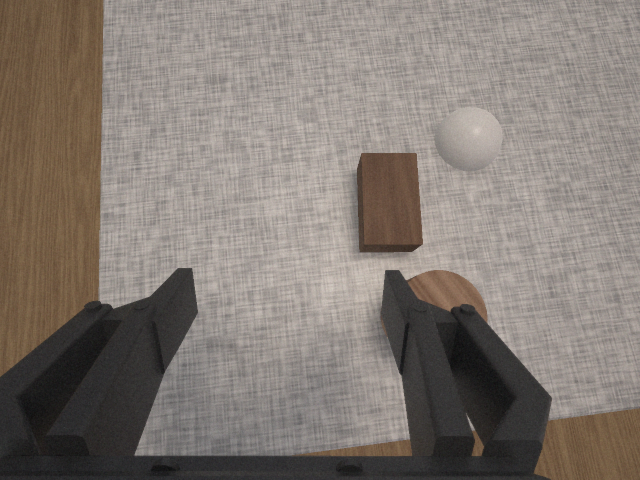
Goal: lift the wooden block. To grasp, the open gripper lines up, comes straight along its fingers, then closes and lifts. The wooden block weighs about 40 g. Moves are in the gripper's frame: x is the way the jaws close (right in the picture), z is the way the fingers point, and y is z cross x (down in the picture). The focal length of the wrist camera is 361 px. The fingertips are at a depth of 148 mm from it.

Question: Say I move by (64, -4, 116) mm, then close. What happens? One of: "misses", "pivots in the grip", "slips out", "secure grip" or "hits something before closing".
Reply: secure grip

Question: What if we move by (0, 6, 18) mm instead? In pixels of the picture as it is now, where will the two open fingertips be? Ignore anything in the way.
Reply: (208, 283) and (375, 284)

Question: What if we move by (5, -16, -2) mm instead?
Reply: (202, 257) and (400, 259)

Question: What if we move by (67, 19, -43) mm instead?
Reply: (371, 410) and (606, 411)

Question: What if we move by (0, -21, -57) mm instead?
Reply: (113, 334) and (429, 336)

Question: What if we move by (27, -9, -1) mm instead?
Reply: (261, 274) and (453, 276)

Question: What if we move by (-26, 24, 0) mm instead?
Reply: (140, 338) and (318, 339)

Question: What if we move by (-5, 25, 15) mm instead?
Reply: (201, 321) and (362, 322)

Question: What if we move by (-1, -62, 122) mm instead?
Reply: (240, 114) and (357, 116)
